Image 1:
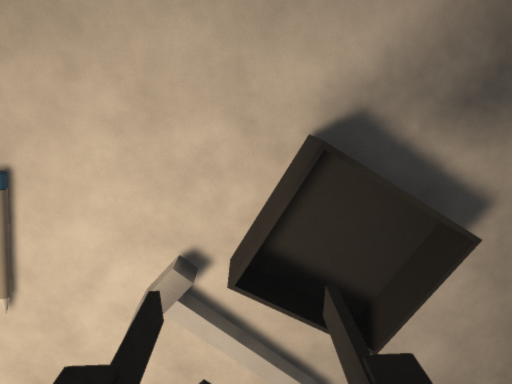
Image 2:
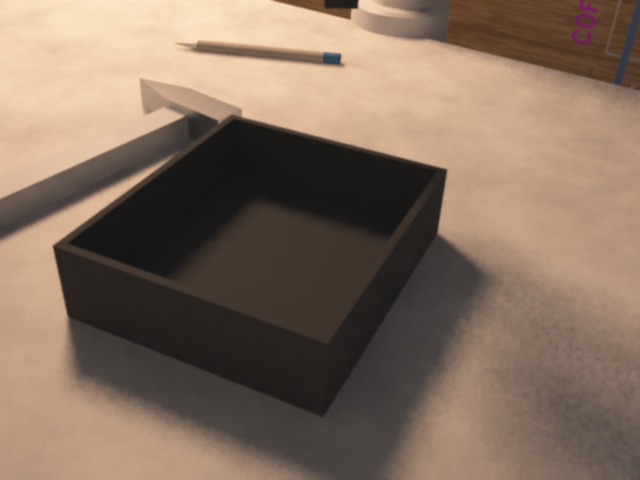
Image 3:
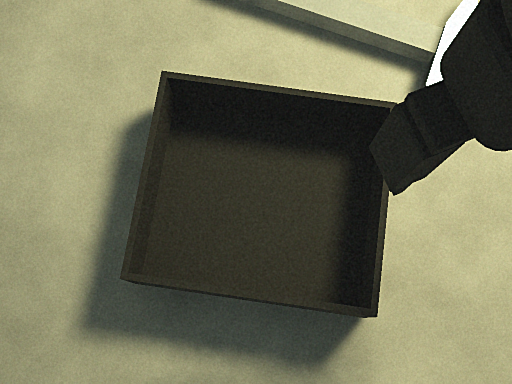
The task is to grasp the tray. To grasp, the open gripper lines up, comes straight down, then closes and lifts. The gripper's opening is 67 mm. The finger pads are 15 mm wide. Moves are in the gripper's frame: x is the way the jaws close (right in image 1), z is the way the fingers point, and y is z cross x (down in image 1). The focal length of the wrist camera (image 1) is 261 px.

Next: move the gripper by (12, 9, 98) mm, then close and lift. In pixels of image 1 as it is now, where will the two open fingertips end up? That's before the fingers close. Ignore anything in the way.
(217, 223) and (303, 222)

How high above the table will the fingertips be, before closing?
18 mm

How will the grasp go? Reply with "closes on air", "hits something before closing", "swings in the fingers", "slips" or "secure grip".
secure grip

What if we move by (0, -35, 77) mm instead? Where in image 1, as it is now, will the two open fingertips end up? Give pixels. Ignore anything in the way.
(192, 176) and (294, 174)

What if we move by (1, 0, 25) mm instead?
(178, 270) and (311, 266)

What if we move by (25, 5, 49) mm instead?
(230, 252) and (341, 249)
